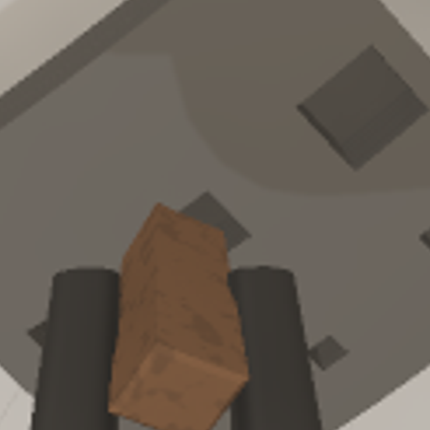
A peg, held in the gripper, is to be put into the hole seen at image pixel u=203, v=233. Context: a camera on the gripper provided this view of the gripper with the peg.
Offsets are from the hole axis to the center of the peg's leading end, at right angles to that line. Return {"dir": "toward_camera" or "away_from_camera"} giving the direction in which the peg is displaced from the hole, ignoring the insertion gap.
{"dir": "toward_camera"}
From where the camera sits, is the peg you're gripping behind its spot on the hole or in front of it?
In front
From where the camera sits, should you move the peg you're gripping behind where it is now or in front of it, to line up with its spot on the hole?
Behind
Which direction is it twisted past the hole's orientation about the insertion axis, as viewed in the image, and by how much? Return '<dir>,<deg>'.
counterclockwise,22
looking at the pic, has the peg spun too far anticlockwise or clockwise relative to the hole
anticlockwise
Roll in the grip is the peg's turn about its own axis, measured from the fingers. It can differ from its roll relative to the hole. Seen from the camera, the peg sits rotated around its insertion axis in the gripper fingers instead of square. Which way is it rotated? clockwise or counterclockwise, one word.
clockwise
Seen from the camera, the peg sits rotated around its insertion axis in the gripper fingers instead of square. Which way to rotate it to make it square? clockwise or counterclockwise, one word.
counterclockwise
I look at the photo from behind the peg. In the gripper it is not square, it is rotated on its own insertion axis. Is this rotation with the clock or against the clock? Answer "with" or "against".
with
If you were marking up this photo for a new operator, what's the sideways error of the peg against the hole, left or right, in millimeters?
Left, 4.0 mm
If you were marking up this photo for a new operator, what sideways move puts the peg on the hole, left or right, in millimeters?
Right, 4.0 mm
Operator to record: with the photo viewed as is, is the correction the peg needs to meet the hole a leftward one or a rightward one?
Rightward
